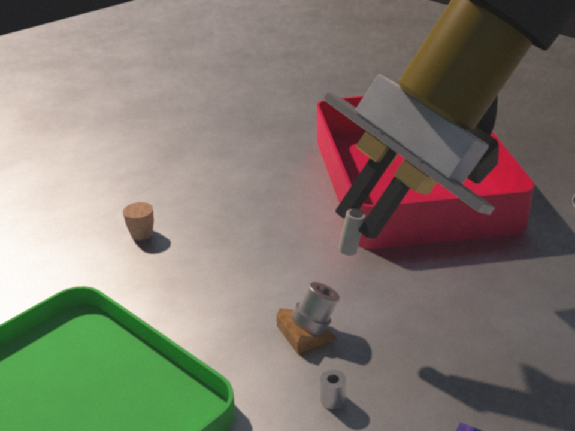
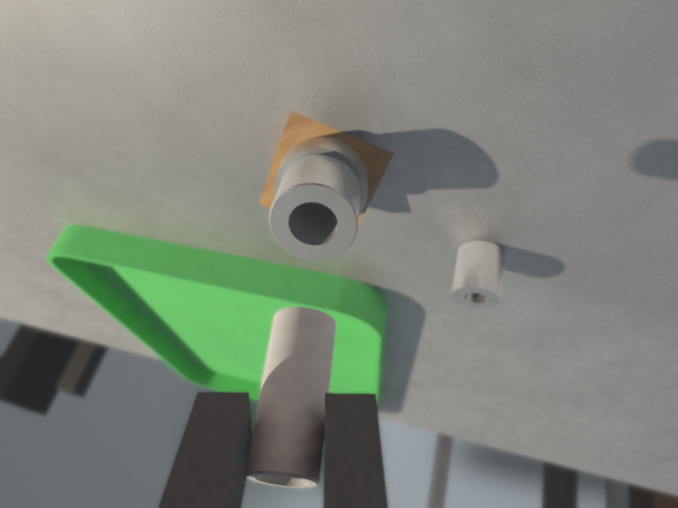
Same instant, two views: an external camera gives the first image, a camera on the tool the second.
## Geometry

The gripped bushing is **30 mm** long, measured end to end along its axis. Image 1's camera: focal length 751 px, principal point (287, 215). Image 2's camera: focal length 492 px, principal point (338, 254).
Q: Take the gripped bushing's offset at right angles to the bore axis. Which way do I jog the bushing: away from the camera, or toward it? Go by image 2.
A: toward
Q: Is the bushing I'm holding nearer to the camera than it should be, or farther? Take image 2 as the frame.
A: It's farther than it should be.
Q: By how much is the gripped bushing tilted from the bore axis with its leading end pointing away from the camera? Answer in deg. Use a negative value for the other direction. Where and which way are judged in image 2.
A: -22
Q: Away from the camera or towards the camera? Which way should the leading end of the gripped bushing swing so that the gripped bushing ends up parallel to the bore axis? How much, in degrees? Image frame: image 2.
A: Away, 22 deg
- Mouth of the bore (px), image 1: (324, 290)
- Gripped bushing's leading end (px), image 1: (347, 249)
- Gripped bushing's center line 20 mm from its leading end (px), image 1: (353, 226)
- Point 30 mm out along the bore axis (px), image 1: (343, 254)
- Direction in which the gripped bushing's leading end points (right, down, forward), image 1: [-0.14, 0.80, 0.58]
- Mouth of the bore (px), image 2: (313, 224)
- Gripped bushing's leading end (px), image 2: (304, 321)
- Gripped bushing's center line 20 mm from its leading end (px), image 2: (290, 421)
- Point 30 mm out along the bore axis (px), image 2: (296, 295)
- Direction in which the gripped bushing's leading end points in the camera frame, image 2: [0.09, -0.82, 0.56]
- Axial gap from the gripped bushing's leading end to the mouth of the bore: 35.4 mm
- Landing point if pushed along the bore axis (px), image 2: (322, 233)
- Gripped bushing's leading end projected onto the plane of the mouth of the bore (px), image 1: (325, 293)
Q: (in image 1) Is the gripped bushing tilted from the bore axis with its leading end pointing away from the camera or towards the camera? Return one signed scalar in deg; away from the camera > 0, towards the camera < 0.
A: +20
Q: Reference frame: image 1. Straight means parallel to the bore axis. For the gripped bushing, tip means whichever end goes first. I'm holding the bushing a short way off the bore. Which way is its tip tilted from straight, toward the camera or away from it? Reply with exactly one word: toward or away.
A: away
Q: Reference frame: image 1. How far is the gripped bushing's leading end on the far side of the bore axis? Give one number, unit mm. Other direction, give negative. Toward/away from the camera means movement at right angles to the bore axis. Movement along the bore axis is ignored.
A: -3.3
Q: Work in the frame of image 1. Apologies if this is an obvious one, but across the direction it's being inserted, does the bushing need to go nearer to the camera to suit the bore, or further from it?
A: further
